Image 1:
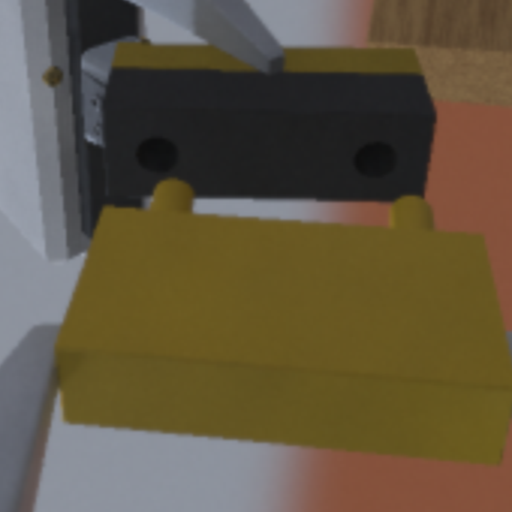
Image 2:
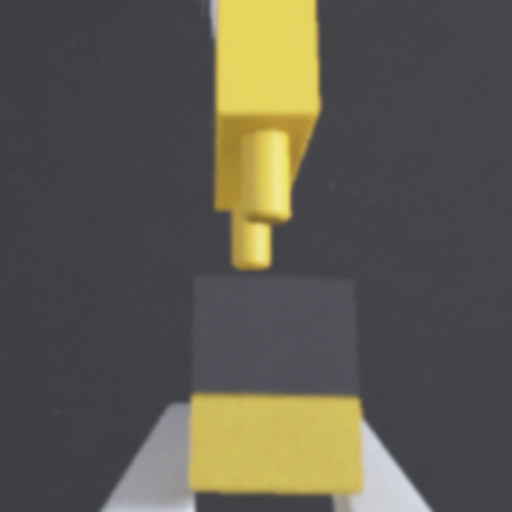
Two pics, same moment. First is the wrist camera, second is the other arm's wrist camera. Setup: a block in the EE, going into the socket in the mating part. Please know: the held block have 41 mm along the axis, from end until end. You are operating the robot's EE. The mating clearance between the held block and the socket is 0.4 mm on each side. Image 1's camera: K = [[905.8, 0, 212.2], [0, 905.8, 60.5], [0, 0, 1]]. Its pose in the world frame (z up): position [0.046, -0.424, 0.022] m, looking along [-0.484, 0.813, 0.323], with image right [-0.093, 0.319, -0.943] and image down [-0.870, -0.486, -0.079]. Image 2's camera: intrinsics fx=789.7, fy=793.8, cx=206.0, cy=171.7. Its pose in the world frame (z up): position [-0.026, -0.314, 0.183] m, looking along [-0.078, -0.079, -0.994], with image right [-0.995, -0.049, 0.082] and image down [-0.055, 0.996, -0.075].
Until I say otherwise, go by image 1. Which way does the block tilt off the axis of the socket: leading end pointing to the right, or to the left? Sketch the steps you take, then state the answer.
Leading end at [291, 202]
30 mm back along its center line: [282, 340]
If it were straight, that would be at [302, 343]
The difference has a component of 20.2 px to the left
At about 7.59 px/mm, that's 20.2 / 7.59 = 2.7 mm
Its tail end leans asin(2.7 / 30) = 5° that way, so its leading end points to the right
So: Right

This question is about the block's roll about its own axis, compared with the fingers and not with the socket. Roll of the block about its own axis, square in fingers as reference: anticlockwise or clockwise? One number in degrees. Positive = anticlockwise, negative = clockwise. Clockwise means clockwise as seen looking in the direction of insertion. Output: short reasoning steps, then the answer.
Across its leading end, its midline runs from [155, 192] to [431, 212]
Square in the fingers, that would run from [155, 192] to [431, 212]
So it's rolled about 0°
So: 0

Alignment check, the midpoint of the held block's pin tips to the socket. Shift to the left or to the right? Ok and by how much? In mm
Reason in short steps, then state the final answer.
Leading end at [291, 202], socket at [266, 157]
Gap along the axis ≈ 12.9 mm
Pushed straight in, it lands at [287, 156]
Its miss has a component of 21.0 px to the right
Scale that way ≈ 5.77 px/mm
Offset = 21.0 / 5.77 = 3.6 mm
So: 3.6 mm left

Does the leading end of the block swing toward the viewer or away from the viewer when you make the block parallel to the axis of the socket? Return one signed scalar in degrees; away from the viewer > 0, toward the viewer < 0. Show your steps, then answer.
If it were straight, the block would be seen about 38° from end-on
It's seen about 37° from end-on
Its tail end leans 38 - 37 = 1° toward the viewer, so its leading end points away from the viewer
So: -1

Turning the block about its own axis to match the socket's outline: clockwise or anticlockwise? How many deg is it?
1° clockwise

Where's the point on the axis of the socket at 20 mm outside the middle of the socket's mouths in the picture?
[270, 232]

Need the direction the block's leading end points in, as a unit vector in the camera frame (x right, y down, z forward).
[0.12, -0.47, 0.87]

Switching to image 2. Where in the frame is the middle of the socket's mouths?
[261, 321]

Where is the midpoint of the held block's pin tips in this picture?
[257, 247]

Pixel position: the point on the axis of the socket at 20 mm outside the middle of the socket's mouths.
[261, 198]

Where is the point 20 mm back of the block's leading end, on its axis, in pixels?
[256, 130]

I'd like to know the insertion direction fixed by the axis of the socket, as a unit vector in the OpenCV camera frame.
[-0.02, 0.93, -0.37]

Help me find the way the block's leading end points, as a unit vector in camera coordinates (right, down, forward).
[-0.01, 0.96, -0.29]

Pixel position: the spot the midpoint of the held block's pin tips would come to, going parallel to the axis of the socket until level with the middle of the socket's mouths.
[257, 326]
